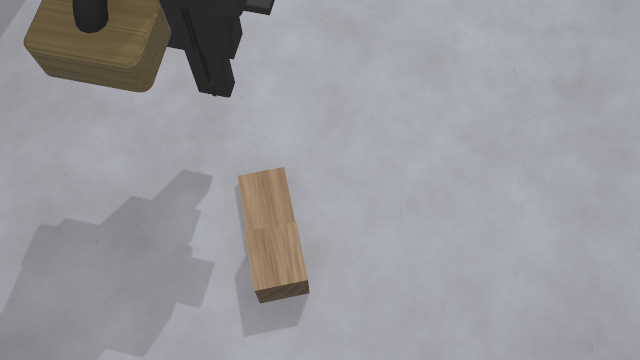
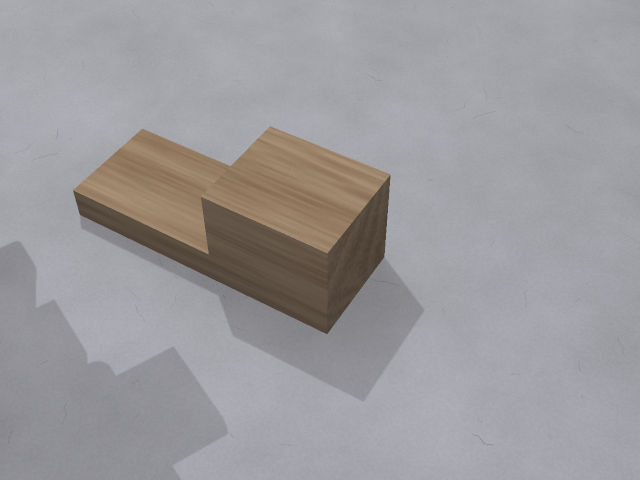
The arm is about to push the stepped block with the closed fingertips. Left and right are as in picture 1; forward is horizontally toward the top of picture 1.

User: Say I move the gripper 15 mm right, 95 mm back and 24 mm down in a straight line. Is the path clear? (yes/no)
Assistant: yes
